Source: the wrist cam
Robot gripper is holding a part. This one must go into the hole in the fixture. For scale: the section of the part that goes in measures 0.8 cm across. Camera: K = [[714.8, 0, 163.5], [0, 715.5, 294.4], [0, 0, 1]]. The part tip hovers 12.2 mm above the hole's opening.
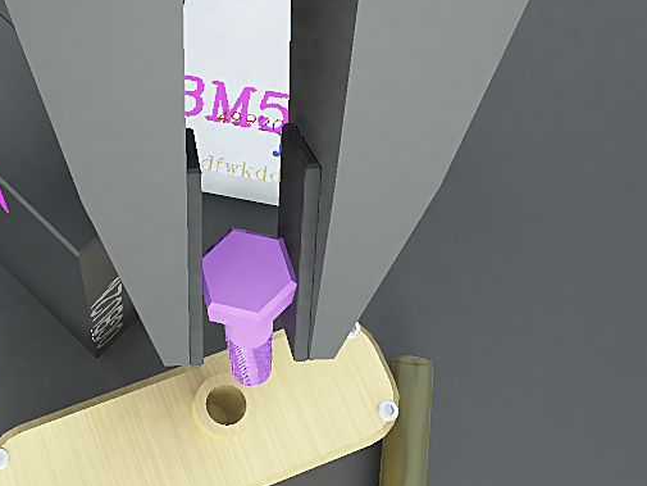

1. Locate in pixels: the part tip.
[251, 367]

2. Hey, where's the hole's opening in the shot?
[226, 404]

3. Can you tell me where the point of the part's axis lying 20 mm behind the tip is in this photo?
[249, 335]

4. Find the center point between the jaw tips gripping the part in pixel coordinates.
[241, 330]

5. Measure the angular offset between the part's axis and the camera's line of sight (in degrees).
15.9

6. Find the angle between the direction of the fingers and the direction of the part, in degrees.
38.7

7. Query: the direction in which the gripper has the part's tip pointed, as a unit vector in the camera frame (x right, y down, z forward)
[0.13, 0.37, 0.92]

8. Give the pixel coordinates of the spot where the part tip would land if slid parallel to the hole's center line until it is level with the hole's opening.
[241, 378]

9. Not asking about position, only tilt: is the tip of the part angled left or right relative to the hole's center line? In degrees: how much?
10.6° right

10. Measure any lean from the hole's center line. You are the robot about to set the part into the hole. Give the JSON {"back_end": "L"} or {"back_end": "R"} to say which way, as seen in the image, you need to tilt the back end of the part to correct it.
{"back_end": "R"}

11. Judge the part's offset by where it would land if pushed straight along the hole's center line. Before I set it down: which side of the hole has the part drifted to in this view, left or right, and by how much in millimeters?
Right, 3.4 millimeters

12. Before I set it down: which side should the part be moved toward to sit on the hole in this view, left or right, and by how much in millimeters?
Left, 3.4 millimeters

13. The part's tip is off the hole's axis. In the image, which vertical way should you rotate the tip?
Up

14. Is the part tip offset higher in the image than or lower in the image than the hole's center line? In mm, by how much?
5.5 mm higher

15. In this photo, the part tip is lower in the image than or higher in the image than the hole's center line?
higher

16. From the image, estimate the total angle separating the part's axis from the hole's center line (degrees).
11.7
